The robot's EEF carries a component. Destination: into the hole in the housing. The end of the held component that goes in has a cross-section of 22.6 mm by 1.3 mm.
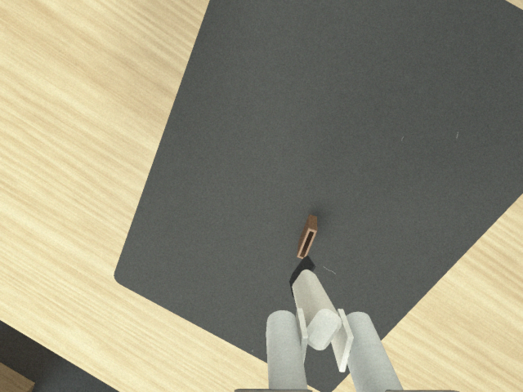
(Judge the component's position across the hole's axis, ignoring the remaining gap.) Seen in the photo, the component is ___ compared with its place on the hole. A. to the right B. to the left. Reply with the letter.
B
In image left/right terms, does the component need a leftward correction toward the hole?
No
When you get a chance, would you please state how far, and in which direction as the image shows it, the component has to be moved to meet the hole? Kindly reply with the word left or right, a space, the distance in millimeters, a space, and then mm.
right 5 mm
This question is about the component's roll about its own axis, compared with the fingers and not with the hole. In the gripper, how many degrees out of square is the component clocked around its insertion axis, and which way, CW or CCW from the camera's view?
32° CW
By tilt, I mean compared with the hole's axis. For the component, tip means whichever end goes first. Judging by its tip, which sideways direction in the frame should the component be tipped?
Right
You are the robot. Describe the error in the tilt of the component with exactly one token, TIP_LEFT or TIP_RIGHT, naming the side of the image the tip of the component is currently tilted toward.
TIP_LEFT
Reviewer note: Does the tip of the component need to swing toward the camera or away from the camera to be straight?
The tip needs to swing 20° toward the camera.
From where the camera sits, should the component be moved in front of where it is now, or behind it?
in front
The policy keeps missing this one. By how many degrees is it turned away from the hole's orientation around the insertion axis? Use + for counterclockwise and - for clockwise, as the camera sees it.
-16°
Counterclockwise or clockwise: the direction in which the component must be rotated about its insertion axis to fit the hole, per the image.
counterclockwise
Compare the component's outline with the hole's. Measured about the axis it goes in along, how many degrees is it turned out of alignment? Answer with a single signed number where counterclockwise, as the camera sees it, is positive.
-16 degrees
